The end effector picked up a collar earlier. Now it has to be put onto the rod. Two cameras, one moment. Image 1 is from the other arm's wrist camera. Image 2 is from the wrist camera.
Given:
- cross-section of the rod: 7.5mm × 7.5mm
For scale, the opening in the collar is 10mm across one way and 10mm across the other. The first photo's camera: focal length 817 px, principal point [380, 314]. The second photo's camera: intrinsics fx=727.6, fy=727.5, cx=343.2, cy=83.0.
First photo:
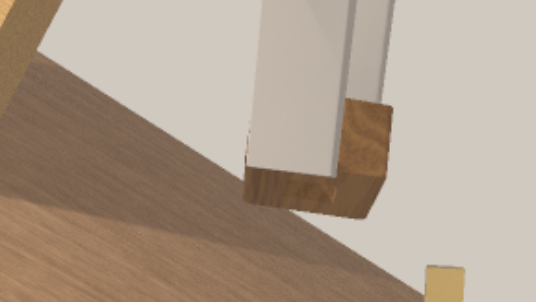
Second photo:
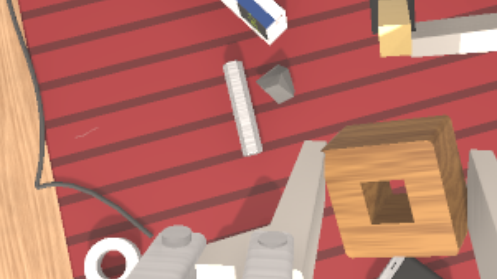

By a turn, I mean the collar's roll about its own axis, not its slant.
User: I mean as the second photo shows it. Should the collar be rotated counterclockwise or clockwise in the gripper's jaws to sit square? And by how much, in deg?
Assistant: 18° clockwise
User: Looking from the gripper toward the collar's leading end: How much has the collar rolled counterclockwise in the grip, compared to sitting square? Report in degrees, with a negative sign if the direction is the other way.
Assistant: 18
